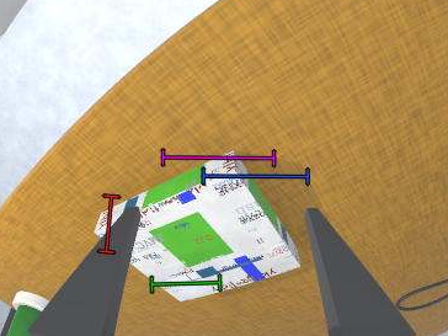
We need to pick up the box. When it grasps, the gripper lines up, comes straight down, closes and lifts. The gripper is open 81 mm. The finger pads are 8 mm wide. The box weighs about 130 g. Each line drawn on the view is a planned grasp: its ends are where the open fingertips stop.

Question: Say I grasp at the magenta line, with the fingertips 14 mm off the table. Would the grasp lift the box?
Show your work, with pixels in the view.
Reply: Open fingertips: (163, 157) and (273, 158)
Way in: clear.
The fingers overlap it by 11 mm from their tips.
They only catch its edge, so the first finger pushes it aside.
Answer: No.
